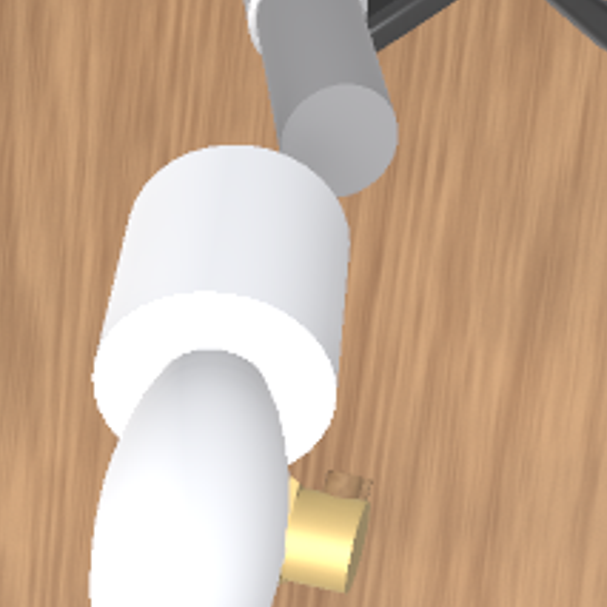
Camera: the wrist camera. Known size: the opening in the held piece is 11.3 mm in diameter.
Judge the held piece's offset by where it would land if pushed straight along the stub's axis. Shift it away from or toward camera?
Toward
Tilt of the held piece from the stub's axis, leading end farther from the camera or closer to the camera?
Closer
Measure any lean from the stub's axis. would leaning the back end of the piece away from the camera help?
no
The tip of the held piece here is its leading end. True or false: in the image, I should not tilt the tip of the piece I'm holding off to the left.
False
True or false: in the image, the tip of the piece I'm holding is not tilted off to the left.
True
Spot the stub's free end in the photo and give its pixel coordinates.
(338, 142)
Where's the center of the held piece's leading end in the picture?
(237, 244)
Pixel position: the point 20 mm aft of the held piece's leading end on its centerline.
(212, 394)
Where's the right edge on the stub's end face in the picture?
(397, 127)
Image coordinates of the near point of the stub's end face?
(330, 86)
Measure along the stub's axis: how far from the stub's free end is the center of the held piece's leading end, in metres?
0.0033 m
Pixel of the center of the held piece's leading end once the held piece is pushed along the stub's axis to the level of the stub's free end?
(234, 225)
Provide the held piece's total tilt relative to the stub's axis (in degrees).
11
